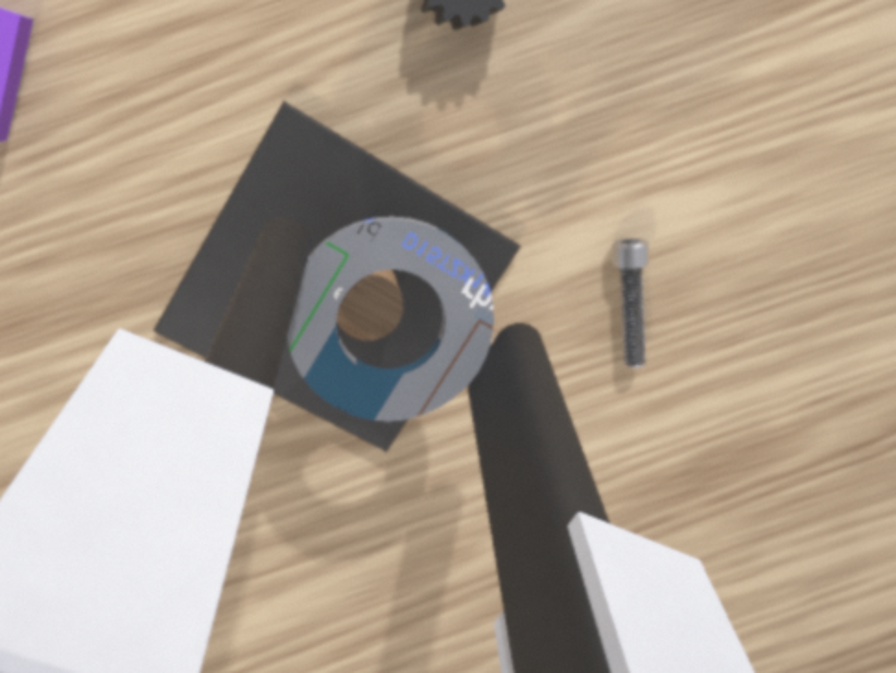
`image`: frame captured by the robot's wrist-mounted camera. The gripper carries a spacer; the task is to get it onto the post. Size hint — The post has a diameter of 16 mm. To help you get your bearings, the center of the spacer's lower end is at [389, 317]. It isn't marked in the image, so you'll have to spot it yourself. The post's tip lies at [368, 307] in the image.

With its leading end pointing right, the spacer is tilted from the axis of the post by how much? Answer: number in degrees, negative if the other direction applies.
-1
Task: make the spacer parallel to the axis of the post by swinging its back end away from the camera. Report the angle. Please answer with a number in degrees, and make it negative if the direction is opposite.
2
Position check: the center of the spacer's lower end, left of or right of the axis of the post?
right
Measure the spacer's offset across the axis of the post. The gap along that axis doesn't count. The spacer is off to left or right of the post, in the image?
Right
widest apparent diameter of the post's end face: 69 px
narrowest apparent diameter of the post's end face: 66 px
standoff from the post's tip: 11.3 mm
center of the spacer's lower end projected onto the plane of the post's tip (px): [385, 302]
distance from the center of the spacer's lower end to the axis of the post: 4.0 mm
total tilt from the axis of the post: 2°
